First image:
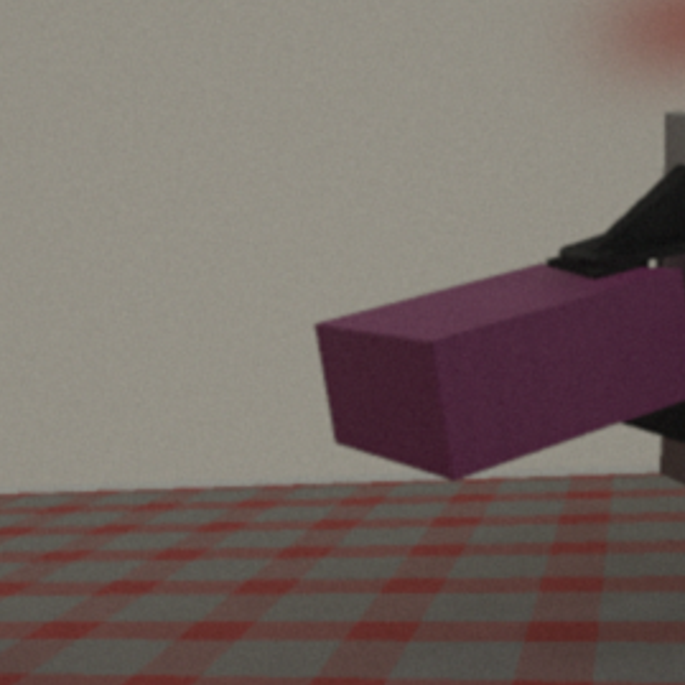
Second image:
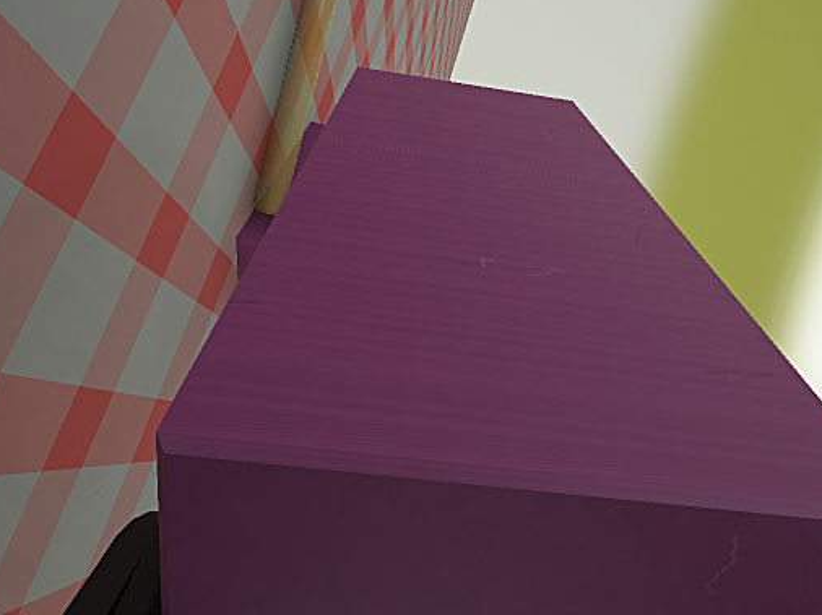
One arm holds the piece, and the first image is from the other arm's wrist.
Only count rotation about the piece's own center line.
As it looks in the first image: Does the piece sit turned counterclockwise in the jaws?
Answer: Yes

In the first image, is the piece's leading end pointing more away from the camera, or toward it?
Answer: Toward

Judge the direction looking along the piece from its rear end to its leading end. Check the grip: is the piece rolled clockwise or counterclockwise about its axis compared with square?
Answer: Clockwise

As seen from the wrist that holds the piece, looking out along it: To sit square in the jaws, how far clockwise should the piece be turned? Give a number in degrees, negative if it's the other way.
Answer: -9
